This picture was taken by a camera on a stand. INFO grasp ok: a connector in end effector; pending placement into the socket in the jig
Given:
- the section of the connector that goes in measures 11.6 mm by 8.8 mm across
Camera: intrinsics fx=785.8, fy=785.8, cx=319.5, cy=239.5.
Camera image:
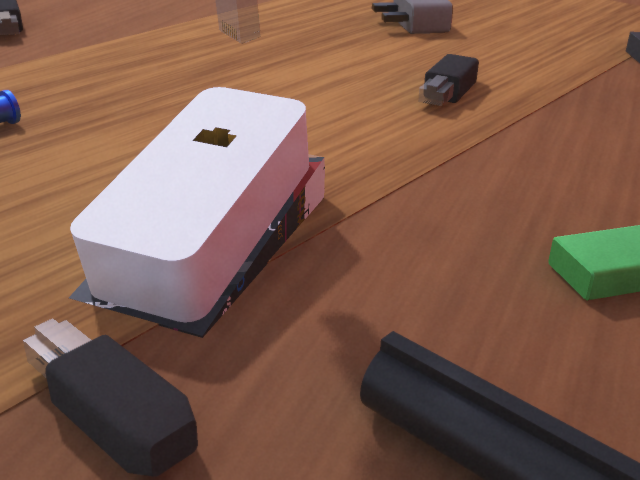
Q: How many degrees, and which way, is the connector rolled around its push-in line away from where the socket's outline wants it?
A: 30° clockwise.
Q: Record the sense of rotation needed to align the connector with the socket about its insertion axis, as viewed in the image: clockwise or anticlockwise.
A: anticlockwise
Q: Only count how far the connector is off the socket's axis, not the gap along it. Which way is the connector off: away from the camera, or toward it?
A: away
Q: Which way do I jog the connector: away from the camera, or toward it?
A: toward
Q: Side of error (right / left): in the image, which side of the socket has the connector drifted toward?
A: Right
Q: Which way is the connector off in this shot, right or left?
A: It's off to the right.
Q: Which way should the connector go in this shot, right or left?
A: It should go left.
